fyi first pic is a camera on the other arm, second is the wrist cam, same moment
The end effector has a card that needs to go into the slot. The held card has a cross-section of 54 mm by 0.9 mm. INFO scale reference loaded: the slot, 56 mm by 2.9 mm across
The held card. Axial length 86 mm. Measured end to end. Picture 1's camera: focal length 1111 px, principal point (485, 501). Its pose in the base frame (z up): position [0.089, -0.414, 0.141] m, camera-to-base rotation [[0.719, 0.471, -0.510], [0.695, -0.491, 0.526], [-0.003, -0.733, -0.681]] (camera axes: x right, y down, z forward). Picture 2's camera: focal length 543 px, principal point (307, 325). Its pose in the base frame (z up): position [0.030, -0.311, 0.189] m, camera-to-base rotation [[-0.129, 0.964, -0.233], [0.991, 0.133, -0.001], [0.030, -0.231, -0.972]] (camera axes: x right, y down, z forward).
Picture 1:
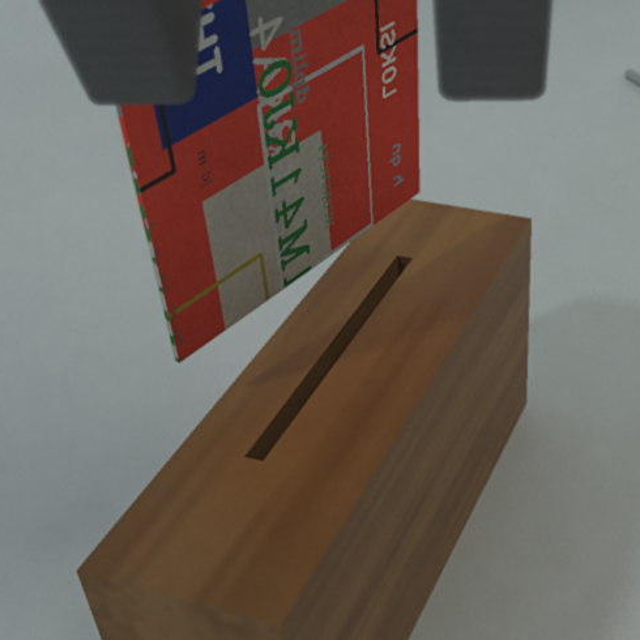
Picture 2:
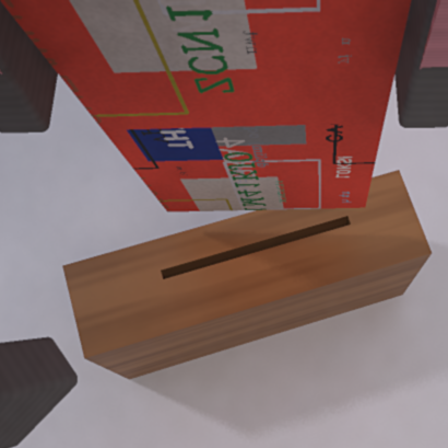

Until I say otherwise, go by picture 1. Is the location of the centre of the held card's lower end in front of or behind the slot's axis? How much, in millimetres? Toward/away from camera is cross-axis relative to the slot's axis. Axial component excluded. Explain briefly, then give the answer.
Picture 1: tip at (308, 270), slot at (337, 346)
Picture 2: tip at (266, 208), slot at (257, 247)
Let g be the gap along the axis, d the offset away from picture 1's camera, and s the offset to the right in picture 1
s ≈ -3.1 mm
In picture 1 it looks 11.9 mm out along the axis: 0.82 g + 0.57 d + 0.01 s = 11.9
In picture 2 it looks 4.0 mm across the axis (right is positive): 0.8 d + 0.6 s = 4.0
Solving: g = 9.5 mm, d = 7.3 mm
Answer: 7.3 mm behind

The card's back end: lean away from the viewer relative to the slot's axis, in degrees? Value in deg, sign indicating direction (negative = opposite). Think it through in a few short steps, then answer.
If it were straight, the card would be seen about 59° from end-on
It's seen about 54° from end-on
Its back end leans 59 - 54 = 5° toward the viewer, so its tip points away from the viewer
Answer: -5

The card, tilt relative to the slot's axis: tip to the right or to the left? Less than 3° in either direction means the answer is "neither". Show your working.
Tip at (308, 270)
30 mm back along its center line: (288, 84)
If it were straight, that would be at (283, 74)
The difference has a component of 4.4 px to the right
At about 7.58 px/mm, that's 4.4 / 7.58 = 0.6 mm
Its back end leans asin(0.6 / 30) = 1° that way, so its tip points to the left
Answer: neither

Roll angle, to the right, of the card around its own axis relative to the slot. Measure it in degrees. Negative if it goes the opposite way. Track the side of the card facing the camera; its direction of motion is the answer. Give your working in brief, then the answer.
Across its tip, its midline runs from (184, 357) to (412, 196)
Matched to the slot, that would run from (229, 375) to (372, 183)
So it's rolled about 17° to the left
Answer: -17
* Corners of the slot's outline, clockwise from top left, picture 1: (397, 255), (412, 258), (263, 461), (244, 456)
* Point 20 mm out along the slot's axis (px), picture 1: (324, 229)
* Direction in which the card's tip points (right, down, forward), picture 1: [-0.03, 0.66, 0.75]
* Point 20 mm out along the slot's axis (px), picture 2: (252, 217)
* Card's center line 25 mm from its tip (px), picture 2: (255, 168)
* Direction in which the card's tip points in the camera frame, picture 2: [0.03, 0.15, 0.99]
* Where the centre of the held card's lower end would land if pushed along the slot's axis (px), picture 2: (267, 222)
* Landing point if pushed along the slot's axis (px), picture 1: (314, 322)

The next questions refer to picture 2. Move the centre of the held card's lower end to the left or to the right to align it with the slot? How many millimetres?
3.8 mm left

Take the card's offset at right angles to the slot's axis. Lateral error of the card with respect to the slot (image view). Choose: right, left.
Right
